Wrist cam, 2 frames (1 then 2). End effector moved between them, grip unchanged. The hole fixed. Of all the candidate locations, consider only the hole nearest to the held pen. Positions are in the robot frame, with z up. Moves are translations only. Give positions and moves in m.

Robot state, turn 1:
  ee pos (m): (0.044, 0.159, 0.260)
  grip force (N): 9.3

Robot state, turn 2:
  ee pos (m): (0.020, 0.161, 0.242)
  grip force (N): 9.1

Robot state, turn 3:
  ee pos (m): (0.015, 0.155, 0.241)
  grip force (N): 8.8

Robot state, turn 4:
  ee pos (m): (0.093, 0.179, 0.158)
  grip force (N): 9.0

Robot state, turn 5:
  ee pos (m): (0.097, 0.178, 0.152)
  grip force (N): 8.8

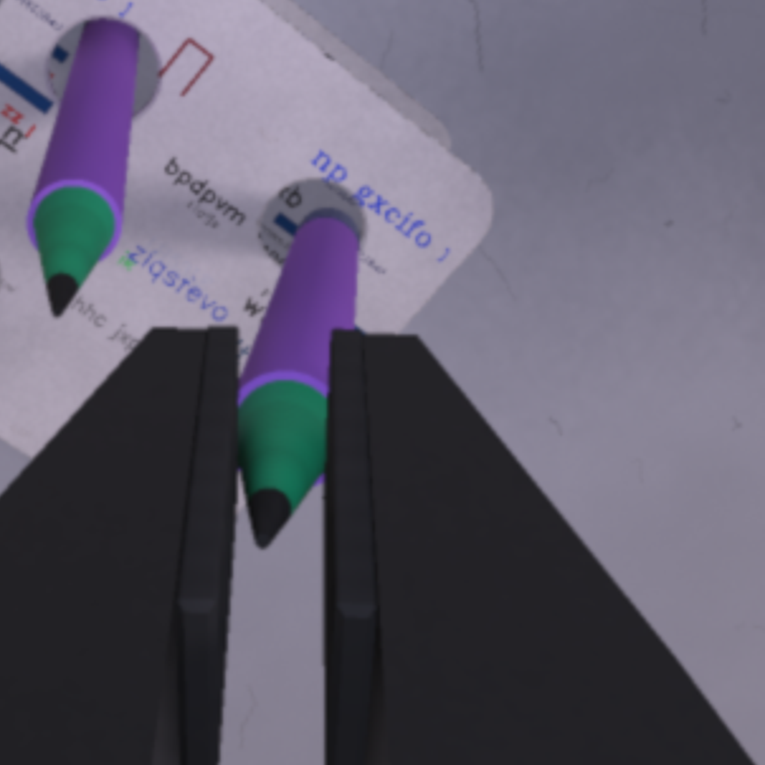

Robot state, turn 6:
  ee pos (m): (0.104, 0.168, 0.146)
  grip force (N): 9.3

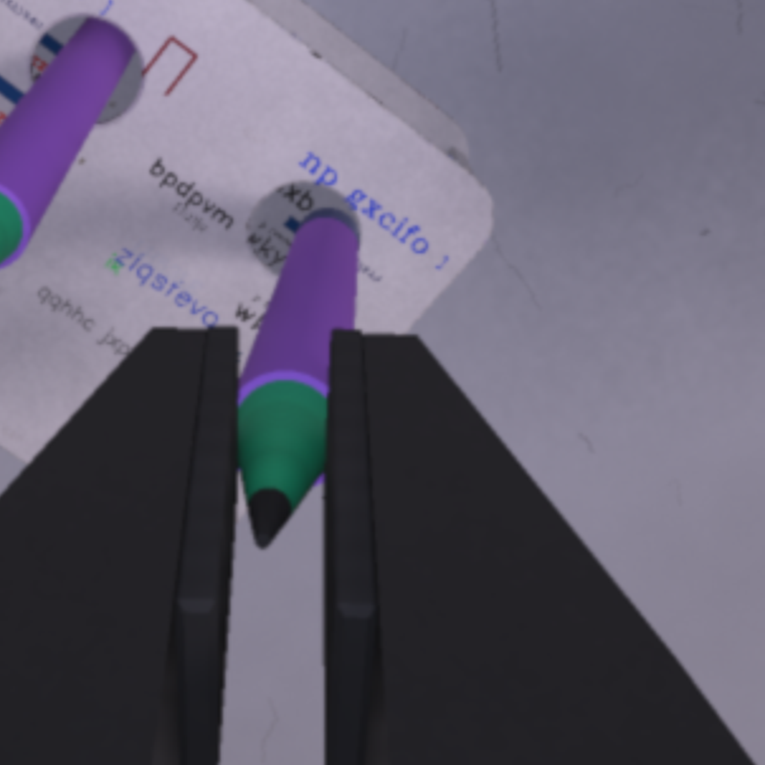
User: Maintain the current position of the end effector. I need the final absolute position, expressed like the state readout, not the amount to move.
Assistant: (0.104, 0.168, 0.146)
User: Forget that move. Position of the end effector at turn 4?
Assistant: (0.093, 0.179, 0.158)
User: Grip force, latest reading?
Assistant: 9.3 N
